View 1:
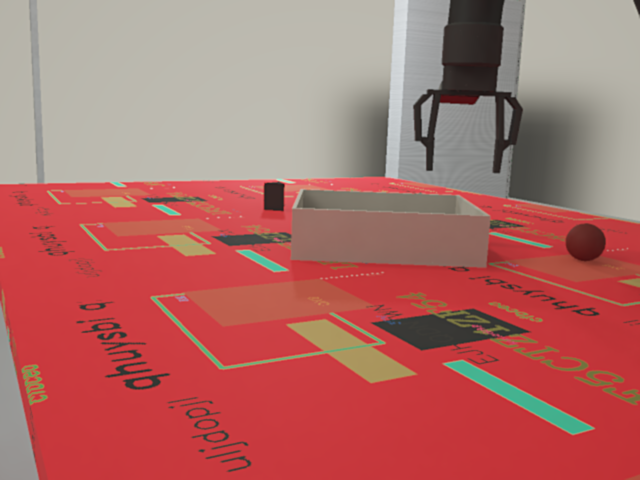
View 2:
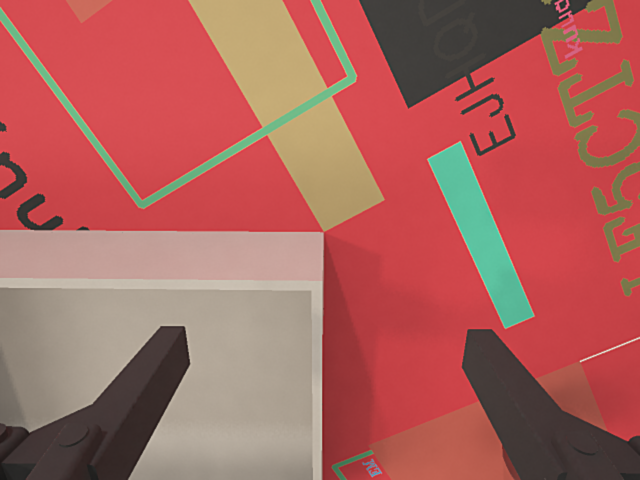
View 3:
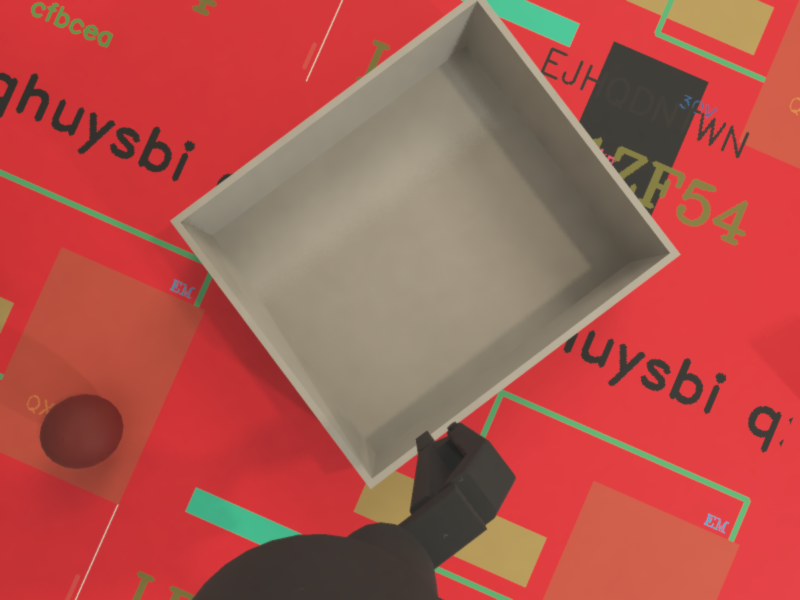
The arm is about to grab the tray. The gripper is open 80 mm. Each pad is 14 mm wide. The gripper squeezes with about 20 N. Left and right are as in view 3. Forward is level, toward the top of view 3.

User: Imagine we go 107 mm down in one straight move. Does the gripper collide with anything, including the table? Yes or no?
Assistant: Yes
